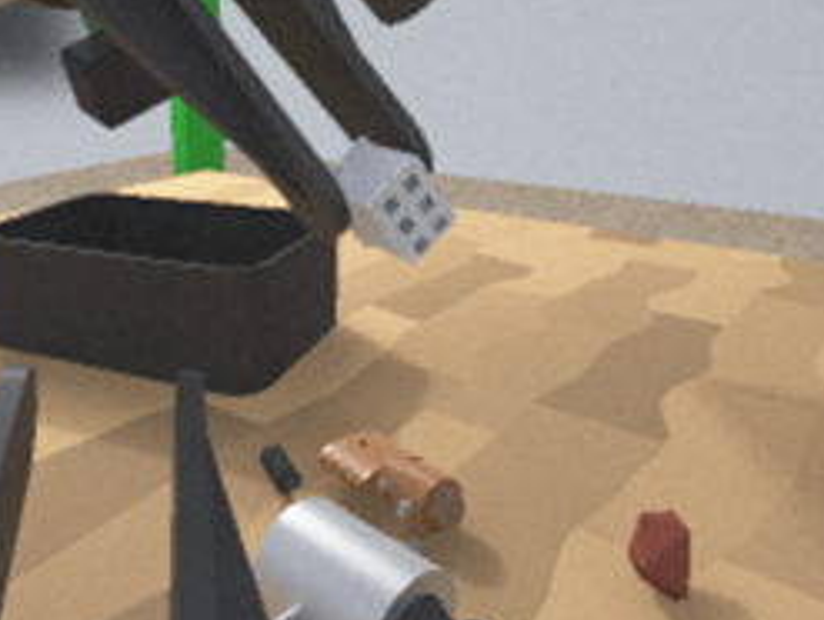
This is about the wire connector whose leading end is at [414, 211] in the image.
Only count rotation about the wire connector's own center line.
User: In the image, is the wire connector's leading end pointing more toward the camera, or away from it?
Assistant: toward
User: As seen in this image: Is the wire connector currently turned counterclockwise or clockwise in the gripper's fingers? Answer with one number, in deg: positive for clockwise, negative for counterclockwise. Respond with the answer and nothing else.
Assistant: -16
